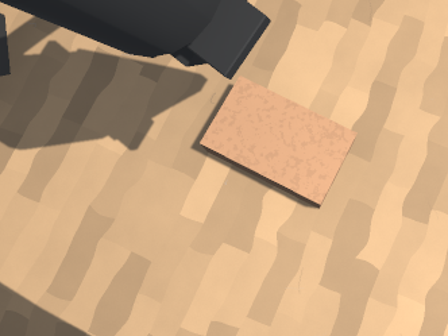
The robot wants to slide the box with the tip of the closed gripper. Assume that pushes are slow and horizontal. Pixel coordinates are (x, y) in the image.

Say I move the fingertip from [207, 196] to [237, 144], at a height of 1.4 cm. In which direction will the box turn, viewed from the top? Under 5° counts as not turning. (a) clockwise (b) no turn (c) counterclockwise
a
